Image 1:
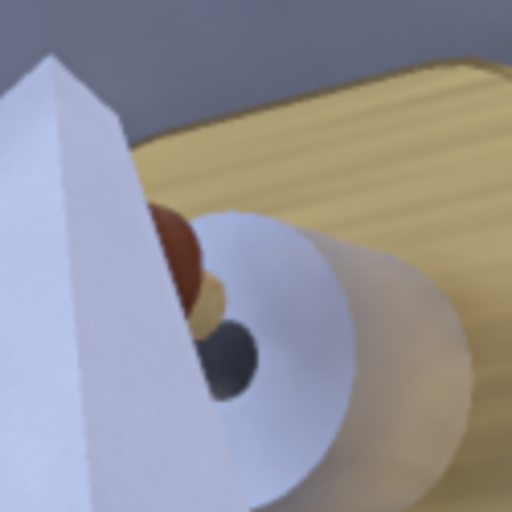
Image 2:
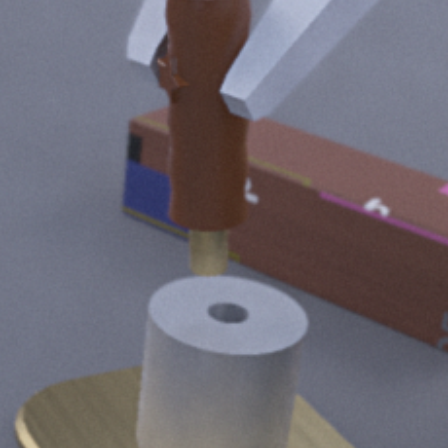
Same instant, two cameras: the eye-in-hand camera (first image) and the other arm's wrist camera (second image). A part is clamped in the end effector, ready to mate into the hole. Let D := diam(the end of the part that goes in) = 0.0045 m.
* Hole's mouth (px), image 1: (223, 359)
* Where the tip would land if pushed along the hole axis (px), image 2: (203, 310)
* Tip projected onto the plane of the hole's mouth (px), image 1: (240, 315)
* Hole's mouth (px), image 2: (228, 312)
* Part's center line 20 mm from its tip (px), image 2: (208, 108)
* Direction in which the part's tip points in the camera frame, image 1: [0.47, 0.42, 0.78]
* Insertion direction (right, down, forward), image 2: [-0.11, 0.89, 0.45]
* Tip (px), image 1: (196, 306)

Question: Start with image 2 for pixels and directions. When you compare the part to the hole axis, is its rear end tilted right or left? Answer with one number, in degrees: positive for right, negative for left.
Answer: -6

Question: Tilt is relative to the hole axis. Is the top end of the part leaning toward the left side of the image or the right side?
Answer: Left side
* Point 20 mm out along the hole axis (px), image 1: (54, 327)
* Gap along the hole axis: 5.7 mm

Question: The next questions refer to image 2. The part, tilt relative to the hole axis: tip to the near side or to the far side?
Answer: Far side
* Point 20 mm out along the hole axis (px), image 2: (249, 157)
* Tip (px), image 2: (208, 267)
